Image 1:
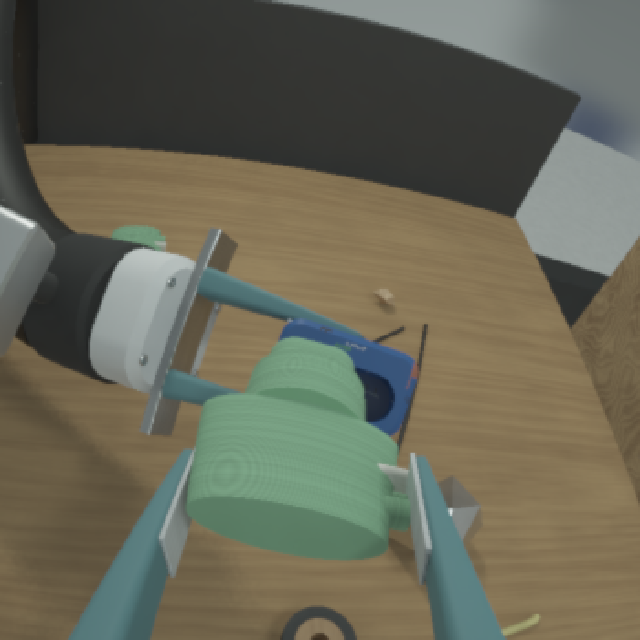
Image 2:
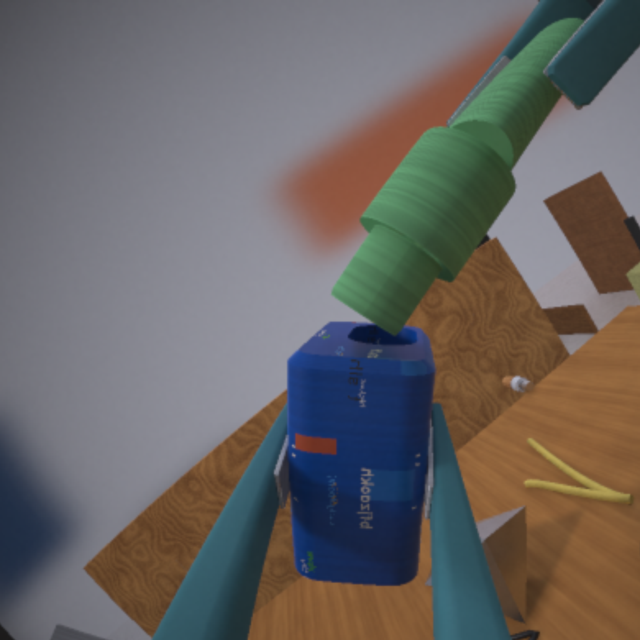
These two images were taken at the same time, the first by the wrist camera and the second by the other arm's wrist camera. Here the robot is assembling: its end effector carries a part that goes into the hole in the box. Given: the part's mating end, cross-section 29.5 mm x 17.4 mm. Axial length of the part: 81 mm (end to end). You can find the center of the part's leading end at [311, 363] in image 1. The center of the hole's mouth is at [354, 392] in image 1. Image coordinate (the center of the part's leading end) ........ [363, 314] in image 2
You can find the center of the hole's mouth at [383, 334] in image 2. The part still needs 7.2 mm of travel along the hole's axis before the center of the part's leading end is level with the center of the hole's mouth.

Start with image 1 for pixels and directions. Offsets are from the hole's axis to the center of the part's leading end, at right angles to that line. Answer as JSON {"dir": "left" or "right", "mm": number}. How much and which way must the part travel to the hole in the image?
{"dir": "right", "mm": 14.8}
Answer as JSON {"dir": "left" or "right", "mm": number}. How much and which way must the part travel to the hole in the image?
{"dir": "right", "mm": 14.8}
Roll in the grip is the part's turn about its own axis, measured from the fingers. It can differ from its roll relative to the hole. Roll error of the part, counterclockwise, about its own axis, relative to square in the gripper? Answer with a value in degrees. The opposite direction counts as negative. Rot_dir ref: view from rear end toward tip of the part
-13
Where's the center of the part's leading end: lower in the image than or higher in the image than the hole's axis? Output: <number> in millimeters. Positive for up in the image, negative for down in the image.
9.5
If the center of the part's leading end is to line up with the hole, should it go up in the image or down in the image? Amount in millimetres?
Down, 9.5 mm
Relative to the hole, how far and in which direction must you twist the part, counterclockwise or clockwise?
Twist it 3° clockwise.
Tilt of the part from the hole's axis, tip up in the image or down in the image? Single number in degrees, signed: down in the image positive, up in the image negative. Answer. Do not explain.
-30
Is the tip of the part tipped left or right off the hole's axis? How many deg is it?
Right, 1 degree
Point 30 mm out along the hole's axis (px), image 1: [357, 389]
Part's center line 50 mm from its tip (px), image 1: [298, 446]
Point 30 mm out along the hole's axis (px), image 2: [393, 220]
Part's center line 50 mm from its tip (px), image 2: [484, 143]
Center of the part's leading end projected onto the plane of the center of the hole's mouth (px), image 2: [361, 345]
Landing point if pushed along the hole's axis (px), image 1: [312, 365]
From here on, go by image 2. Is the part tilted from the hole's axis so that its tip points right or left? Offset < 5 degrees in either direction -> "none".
Left
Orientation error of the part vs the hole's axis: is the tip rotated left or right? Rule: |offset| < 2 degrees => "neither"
Left
